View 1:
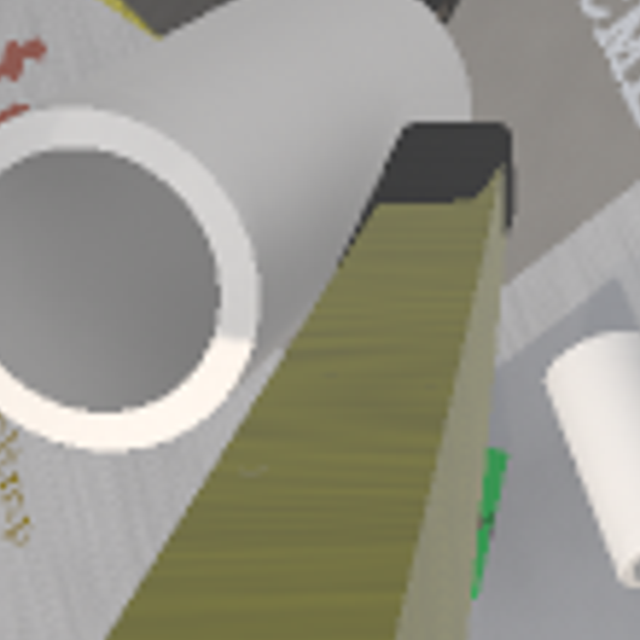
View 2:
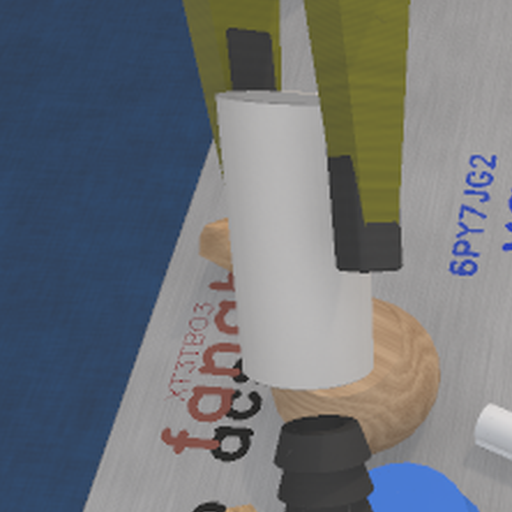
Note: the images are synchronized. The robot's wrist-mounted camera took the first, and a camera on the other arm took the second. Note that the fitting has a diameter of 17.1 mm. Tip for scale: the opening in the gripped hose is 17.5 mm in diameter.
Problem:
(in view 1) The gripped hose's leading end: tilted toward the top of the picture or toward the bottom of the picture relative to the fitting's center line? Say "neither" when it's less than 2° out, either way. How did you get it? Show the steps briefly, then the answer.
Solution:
Leading end at (339, 99)
30 mm back along its center line: (184, 211)
If it were straight, that would be at (246, 235)
The difference has a component of 21.5 px toward the top of the picture
At about 13.7 px/mm, that's 21.5 / 13.7 = 1.6 mm
Its tail end leans asin(1.6 / 30) = 3° that way, so its leading end points toward the bottom of the picture
Final answer: down

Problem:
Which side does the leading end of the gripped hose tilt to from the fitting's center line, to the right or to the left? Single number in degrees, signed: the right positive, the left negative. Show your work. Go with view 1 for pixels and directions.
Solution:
Leading end at (339, 99)
30 mm back along its center line: (184, 211)
If it were straight, that would be at (246, 235)
The difference has a component of 61.5 px to the left
At about 14.46 px/mm, that's 61.5 / 14.46 = 4.3 mm
Its tail end leans asin(4.3 / 30) = 8° that way, so its leading end points to the right
Final answer: 8
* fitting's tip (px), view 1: (298, 46)
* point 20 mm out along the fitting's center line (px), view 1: (238, 121)
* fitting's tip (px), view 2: (320, 424)
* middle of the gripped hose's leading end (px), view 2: (309, 367)
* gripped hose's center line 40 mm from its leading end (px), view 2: (294, 127)
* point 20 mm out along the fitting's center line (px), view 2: (310, 310)
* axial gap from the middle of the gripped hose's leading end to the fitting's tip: 9.2 mm
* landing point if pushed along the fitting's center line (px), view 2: (313, 417)
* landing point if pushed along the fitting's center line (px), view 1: (362, 66)
